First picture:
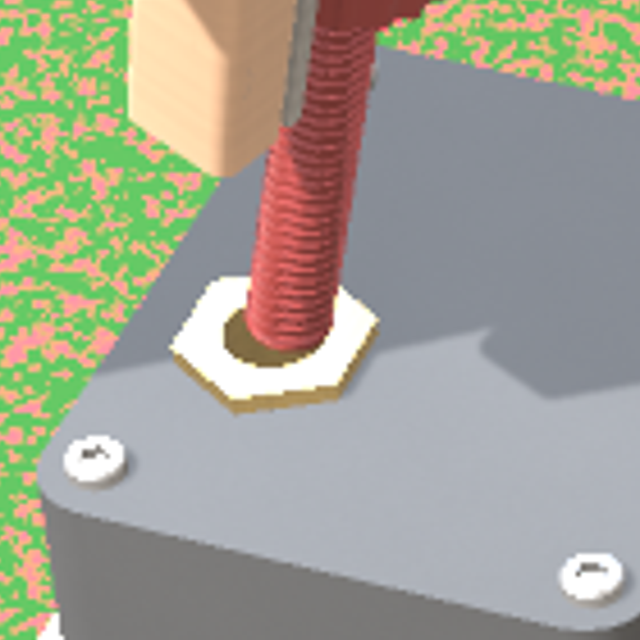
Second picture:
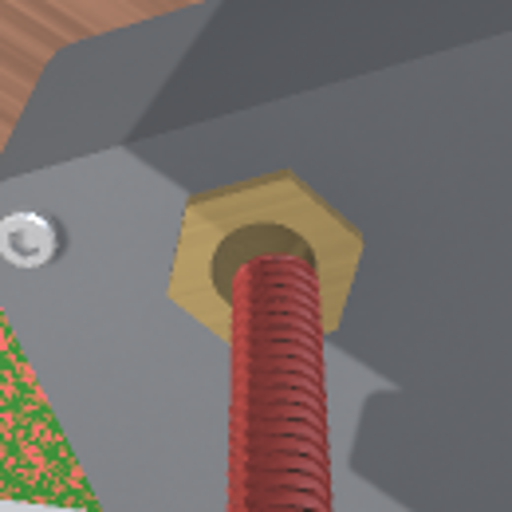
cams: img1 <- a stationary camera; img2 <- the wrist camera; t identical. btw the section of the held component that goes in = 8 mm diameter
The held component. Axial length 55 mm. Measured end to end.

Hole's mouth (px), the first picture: (274,332)
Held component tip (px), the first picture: (288,321)
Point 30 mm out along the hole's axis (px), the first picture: (243,73)
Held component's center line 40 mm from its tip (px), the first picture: (333,16)
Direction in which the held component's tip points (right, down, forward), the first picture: [-0.13, 0.63, 0.76]
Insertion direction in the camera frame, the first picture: [0.05, 0.74, 0.67]
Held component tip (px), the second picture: (275,283)
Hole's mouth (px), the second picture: (263,270)
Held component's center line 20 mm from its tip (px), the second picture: (278,462)
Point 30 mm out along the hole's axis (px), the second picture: (261,490)
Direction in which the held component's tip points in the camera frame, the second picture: [0.01, -0.73, 0.69]
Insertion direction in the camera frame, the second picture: [0.03, -0.55, 0.83]
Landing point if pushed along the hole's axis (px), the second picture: (275,278)
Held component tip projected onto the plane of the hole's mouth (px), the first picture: (289,329)
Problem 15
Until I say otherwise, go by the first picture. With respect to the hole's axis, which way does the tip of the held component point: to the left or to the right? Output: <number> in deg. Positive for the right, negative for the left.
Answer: -10
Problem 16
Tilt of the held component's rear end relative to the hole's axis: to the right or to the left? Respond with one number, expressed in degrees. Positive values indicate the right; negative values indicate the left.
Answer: 10
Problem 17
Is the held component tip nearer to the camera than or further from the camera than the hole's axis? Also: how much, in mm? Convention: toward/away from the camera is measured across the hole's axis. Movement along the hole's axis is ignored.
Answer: Further, 0.2 mm
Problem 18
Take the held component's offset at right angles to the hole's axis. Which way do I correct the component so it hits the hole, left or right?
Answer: left
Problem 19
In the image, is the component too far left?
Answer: No
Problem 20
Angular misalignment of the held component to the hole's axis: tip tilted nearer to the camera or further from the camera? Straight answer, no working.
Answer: Further
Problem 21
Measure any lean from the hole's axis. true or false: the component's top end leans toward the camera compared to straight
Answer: true
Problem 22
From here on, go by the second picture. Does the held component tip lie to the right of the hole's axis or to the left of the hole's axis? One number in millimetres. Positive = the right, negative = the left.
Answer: 1.1
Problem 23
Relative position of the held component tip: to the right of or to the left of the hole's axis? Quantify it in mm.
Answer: Right, 1.1 mm
